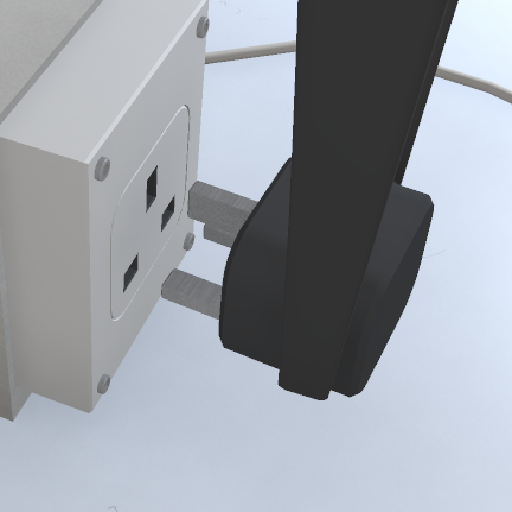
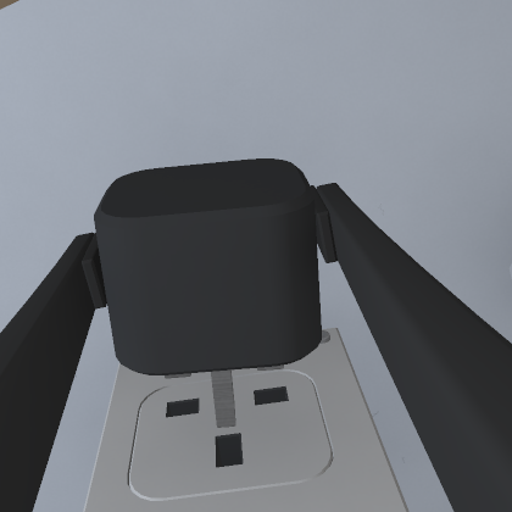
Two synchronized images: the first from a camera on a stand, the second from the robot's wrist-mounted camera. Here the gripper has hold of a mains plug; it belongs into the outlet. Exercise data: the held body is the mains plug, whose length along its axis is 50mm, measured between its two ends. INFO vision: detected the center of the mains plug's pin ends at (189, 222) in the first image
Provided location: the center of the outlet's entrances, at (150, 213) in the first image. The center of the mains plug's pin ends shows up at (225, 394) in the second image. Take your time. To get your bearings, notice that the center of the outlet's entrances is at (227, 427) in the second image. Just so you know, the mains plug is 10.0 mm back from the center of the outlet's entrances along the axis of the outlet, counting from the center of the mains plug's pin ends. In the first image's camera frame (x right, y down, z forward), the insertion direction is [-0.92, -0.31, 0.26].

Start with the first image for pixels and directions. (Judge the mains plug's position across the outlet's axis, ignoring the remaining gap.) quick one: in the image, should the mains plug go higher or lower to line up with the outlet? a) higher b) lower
b
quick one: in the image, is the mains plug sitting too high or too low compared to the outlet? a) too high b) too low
a
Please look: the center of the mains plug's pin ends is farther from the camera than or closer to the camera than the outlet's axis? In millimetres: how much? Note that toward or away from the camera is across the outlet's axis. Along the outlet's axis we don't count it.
Closer, 1.9 mm
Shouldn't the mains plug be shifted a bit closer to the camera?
No
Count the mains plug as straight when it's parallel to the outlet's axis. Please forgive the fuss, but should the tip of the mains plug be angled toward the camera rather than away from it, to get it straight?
Yes
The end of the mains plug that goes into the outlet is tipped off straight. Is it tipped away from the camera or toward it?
away
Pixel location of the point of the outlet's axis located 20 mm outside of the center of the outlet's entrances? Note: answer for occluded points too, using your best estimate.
(231, 238)
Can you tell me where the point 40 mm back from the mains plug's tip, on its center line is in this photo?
(354, 282)
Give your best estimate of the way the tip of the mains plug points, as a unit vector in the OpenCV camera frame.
[-0.89, -0.34, 0.31]
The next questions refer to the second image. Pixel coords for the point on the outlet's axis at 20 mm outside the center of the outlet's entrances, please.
(214, 352)
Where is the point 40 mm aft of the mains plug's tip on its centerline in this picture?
(207, 229)
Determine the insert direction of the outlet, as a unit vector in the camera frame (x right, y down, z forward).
[0.16, 0.95, 0.27]
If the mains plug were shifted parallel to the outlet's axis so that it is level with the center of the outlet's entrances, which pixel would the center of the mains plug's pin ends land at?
(231, 431)
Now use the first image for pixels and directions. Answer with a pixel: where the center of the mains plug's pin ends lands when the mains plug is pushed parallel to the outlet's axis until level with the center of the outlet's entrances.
(149, 209)
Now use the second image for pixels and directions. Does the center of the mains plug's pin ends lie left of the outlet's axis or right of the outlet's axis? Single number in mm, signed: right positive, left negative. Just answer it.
0.7
